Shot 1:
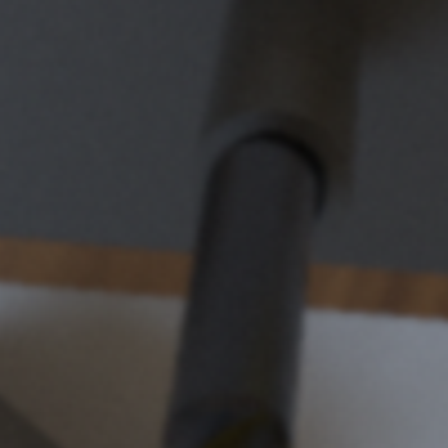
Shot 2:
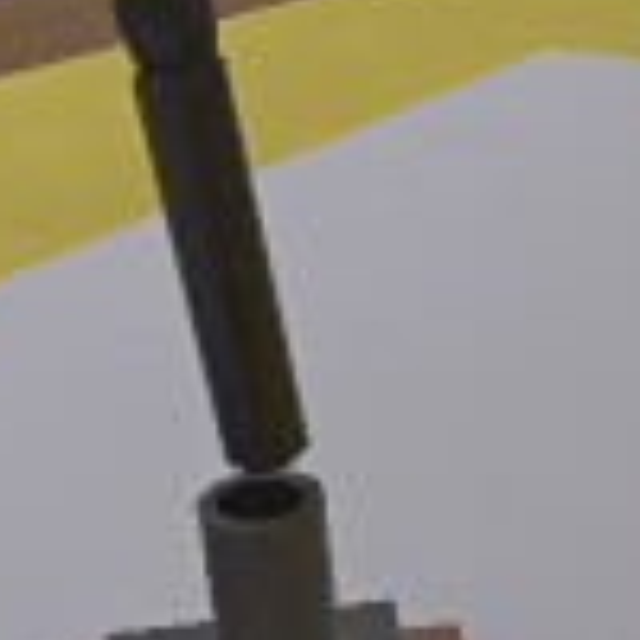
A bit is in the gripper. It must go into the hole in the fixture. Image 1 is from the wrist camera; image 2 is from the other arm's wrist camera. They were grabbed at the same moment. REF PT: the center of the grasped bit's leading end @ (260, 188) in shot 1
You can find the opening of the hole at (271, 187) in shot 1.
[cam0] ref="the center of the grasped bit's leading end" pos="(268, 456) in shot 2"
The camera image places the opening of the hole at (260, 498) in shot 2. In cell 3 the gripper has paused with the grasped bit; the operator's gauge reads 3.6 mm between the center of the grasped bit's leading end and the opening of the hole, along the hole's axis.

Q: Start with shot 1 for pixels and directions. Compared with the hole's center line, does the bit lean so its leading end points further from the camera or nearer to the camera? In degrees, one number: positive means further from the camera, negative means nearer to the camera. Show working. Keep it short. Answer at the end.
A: If it were straight, the bit would be seen about 21° from end-on
It's seen about 26° from end-on
Its rear end leans 26 - 21 = 5° further from the camera, so its leading end points nearer to the camera
Answer: -5

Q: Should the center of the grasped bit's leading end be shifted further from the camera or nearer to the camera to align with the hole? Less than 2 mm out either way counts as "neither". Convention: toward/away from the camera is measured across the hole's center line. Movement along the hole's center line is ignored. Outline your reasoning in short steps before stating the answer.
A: Shot 1: leading end at (260, 188), hole at (271, 187)
Shot 2: leading end at (268, 456), hole at (260, 498)
Let g be the gap along the axis, d the offset away from shot 1's camera, and s the offset to the right in shot 1
s ≈ -0.8 mm
In shot 1 it looks 0.2 mm out along the axis: 0.35 g + 0.94 d + 0.01 s = 0.2
In shot 2 it looks 3.5 mm out along the axis: 0.89 g + 0.04 d - 0.46 s = 3.5
Solving: g = 3.6 mm, d = -1.1 mm
Answer: neither

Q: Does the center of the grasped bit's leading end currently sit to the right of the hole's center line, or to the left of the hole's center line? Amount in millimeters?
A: left, 0.8 mm

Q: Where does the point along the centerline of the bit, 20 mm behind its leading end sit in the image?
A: (242, 329)

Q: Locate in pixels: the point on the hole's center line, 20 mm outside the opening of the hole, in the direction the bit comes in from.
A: (256, 298)

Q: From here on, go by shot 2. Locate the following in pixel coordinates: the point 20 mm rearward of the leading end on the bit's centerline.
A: (218, 242)

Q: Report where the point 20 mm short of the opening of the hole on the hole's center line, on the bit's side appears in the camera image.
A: (232, 283)

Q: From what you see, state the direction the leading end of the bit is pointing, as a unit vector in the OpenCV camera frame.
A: [0.19, 0.84, 0.50]

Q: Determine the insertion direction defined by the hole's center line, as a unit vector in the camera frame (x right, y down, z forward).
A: [0.10, 0.86, 0.50]

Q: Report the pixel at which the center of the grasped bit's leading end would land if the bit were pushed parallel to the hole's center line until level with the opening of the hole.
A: (273, 493)

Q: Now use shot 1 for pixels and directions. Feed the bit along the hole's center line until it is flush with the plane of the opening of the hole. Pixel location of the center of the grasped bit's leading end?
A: (263, 169)

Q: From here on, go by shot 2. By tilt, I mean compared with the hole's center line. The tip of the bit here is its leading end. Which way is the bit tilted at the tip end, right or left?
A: Right

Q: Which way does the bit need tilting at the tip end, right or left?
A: Left
